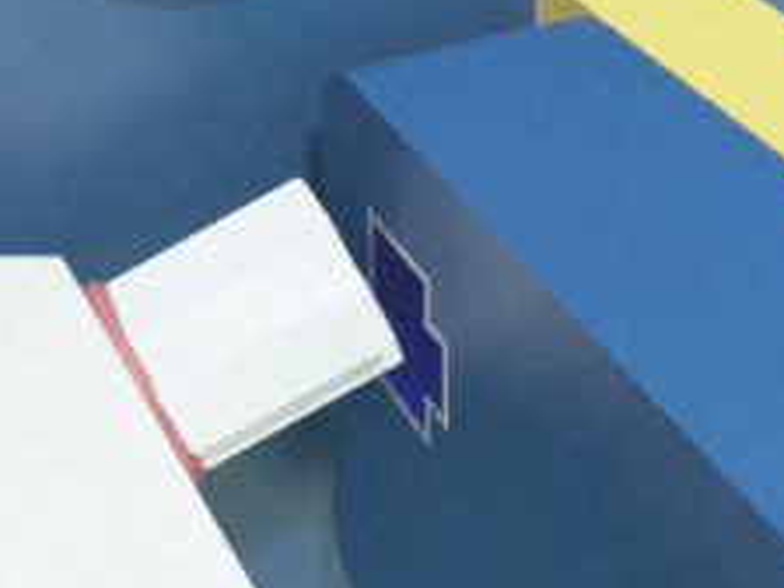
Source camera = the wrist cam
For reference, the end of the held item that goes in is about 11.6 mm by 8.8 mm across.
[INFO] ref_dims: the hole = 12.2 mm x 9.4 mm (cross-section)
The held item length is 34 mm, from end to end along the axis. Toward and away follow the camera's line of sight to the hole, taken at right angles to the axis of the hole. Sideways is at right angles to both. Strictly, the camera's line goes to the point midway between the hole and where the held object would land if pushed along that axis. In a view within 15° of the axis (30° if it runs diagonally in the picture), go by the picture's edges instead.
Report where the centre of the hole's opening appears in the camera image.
(398, 326)
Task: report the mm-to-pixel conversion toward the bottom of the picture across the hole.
15.9
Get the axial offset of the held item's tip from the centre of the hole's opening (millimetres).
2 mm
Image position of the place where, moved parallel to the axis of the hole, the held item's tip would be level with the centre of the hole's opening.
(386, 257)
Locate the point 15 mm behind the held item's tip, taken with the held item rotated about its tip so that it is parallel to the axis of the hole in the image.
(137, 324)
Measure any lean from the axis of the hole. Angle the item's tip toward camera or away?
away
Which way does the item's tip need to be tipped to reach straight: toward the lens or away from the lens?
Away from the lens, by 18°.
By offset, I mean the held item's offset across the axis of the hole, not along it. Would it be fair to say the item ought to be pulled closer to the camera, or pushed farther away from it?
pushed
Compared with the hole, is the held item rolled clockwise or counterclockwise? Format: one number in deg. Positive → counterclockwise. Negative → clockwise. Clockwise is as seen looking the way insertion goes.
6
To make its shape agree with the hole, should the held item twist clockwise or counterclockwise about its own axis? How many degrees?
clockwise, 6°
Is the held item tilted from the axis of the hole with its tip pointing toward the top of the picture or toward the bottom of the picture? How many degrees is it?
up, 13°
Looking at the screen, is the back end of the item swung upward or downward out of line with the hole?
downward
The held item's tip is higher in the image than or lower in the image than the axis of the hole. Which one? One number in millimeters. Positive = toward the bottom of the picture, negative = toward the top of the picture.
-4
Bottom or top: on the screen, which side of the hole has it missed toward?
top
